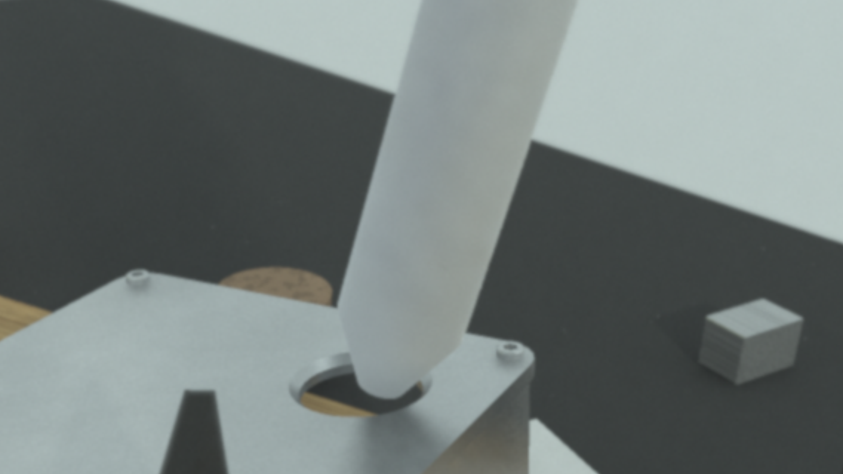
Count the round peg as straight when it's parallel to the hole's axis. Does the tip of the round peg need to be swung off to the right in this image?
Yes.

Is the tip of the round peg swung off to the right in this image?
No.

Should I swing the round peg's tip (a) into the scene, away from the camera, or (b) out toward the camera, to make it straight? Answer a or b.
b

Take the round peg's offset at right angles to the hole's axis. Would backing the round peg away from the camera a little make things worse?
No

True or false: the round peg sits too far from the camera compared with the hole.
False

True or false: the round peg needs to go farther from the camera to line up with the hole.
True

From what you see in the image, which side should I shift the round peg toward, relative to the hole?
The left
